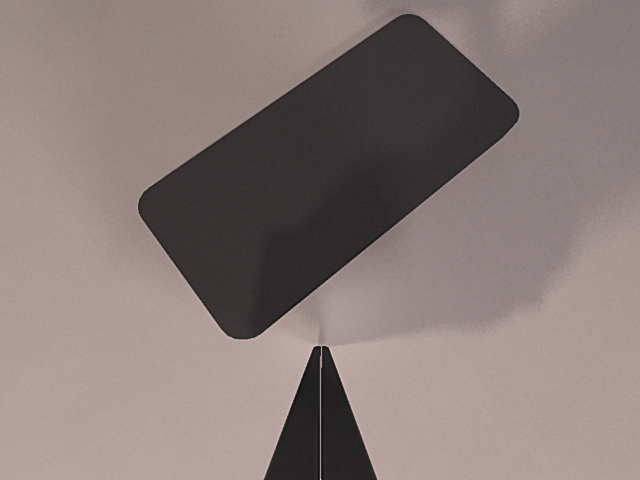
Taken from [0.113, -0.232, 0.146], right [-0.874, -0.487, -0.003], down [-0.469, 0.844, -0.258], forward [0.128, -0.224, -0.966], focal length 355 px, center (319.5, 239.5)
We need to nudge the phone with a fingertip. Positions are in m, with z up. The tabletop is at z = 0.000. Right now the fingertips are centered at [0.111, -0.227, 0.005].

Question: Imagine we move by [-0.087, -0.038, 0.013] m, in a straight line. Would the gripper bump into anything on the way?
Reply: No
